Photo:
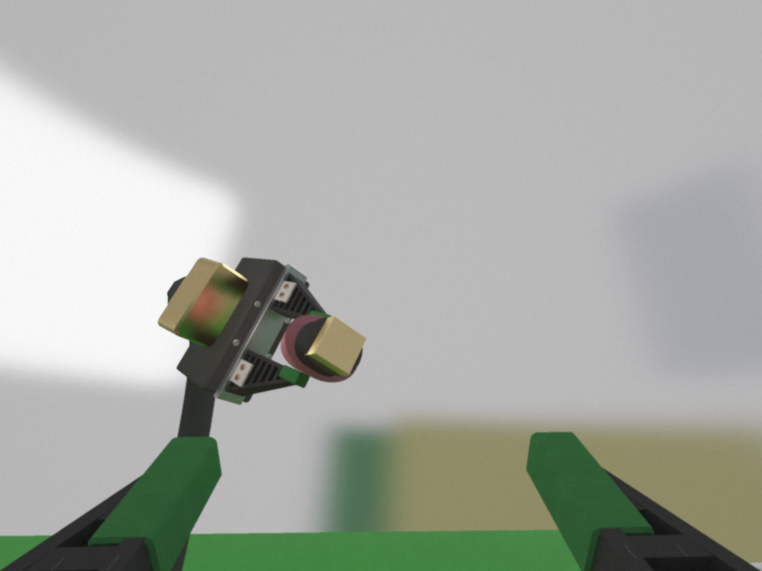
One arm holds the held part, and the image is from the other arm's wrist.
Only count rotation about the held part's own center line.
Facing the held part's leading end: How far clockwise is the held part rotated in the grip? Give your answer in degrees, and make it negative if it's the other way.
+6
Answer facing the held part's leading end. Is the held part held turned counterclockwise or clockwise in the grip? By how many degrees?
6° clockwise
